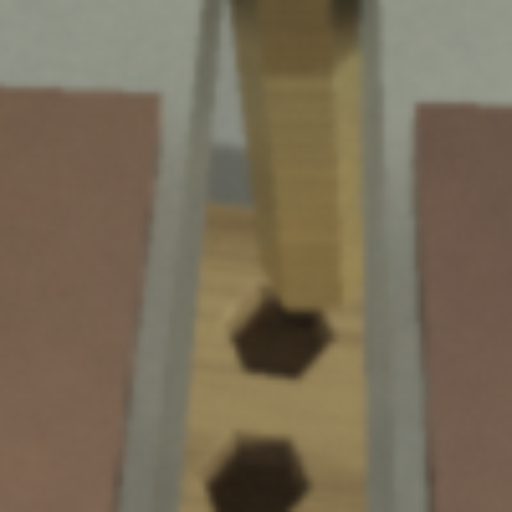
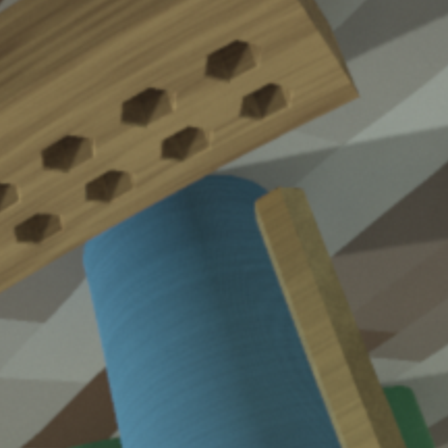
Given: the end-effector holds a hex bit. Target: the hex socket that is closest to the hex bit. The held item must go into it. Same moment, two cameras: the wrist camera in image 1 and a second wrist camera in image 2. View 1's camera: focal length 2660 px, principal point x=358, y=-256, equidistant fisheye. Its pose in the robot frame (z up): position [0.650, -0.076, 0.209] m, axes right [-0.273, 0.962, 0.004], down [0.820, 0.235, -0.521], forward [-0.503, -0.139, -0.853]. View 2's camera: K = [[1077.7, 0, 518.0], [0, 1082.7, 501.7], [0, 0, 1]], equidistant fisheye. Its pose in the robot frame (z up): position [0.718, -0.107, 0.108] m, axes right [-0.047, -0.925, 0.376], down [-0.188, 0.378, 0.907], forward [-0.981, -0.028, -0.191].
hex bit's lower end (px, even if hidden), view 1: x=316, y=267
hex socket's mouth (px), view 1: x=278, y=329
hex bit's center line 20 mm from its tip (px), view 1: x=309, y=159
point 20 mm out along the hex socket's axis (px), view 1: x=271, y=237
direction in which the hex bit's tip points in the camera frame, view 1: [0.01, 0.52, 0.85]
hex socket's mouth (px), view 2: x=266, y=102
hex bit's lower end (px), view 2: x=278, y=200
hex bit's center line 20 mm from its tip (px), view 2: x=325, y=323
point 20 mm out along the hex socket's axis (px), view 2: x=307, y=214
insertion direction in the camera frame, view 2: [-0.38, -0.91, 0.19]
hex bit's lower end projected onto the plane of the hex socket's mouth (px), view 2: x=246, y=111
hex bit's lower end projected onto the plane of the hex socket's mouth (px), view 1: x=318, y=339
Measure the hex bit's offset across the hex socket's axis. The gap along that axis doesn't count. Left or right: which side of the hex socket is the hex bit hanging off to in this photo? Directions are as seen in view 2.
left
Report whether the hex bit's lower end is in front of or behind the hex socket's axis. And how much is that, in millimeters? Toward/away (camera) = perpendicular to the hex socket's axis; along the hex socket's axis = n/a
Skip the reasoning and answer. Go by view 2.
0.3 mm behind
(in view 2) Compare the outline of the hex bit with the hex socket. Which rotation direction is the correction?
Clockwise
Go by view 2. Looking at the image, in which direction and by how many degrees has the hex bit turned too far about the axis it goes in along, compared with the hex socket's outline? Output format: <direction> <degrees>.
counterclockwise 7
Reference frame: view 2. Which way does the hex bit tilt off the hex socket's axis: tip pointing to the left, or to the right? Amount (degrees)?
1 deg left
